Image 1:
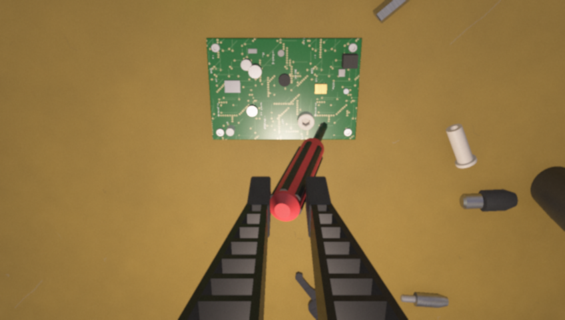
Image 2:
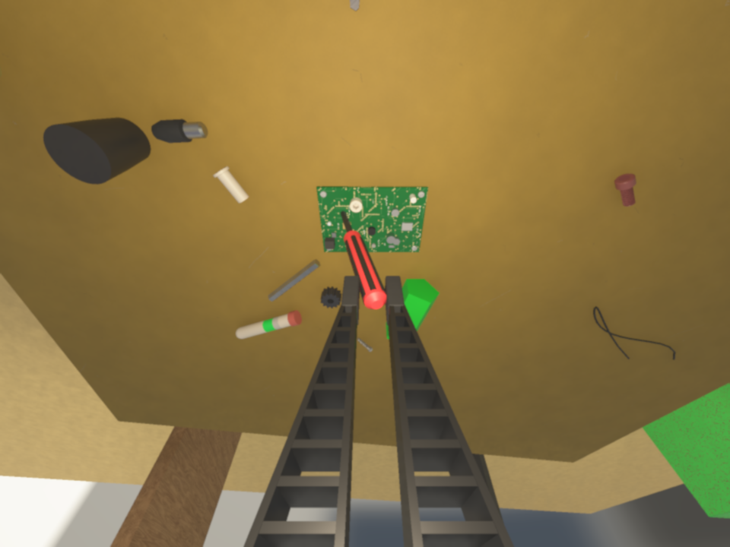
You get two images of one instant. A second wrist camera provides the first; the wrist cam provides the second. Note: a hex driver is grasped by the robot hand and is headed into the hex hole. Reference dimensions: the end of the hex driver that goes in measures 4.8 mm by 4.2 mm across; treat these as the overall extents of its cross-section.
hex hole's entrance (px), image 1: (306, 122)
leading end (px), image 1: (324, 125)
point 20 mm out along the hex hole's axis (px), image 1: (307, 132)
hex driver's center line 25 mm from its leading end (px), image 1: (317, 138)
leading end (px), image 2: (342, 213)
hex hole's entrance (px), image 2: (355, 206)
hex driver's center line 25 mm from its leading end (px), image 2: (348, 227)
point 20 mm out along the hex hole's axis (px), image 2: (355, 217)
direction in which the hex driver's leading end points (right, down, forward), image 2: [-0.23, -0.61, 0.76]
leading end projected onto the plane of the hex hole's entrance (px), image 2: (343, 208)
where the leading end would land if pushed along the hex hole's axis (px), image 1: (322, 120)
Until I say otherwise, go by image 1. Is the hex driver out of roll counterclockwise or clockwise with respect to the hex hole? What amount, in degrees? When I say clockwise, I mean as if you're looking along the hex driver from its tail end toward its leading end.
Hard to tell from this view: probably between 9.0 deg clockwise and 23.0 deg counterclockwise. A closer look or another angle would help.
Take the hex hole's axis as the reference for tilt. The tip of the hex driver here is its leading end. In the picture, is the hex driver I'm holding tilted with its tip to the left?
No
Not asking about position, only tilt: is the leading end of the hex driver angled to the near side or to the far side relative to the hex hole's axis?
far side
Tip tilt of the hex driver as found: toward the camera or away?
As found, the tip is tilted 3.6° away from the camera.
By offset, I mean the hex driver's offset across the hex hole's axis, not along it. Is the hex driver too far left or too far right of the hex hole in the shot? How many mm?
Right, 10.2 mm
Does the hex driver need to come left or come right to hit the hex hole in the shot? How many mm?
Left, 10.2 mm
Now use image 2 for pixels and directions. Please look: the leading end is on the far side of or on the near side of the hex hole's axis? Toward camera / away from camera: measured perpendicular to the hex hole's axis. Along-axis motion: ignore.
far side
